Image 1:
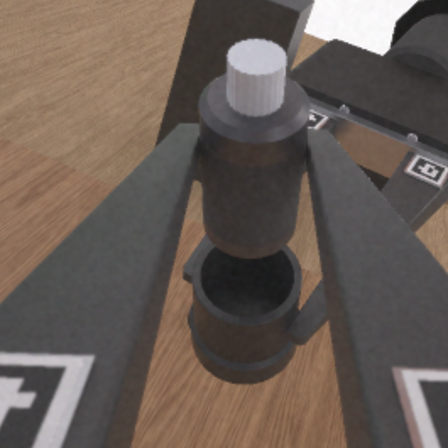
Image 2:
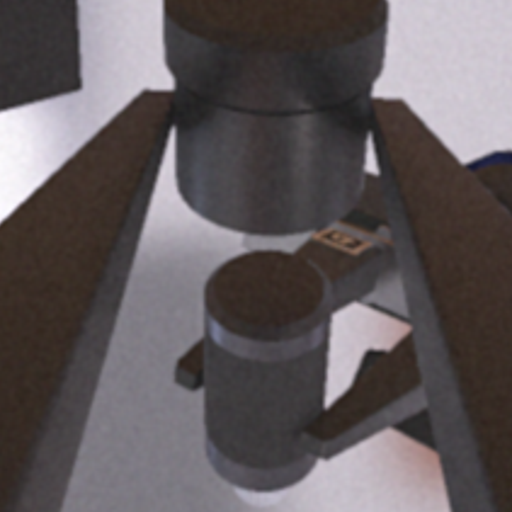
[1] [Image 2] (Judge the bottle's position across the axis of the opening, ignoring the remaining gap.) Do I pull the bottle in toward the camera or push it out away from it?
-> Pull it in toward the camera, 1 mm.

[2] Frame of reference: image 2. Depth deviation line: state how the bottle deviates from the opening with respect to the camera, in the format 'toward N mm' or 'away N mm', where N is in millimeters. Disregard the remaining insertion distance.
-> away 1 mm

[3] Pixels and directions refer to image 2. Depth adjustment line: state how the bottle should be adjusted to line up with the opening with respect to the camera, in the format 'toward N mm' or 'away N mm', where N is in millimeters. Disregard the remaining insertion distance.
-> toward 1 mm
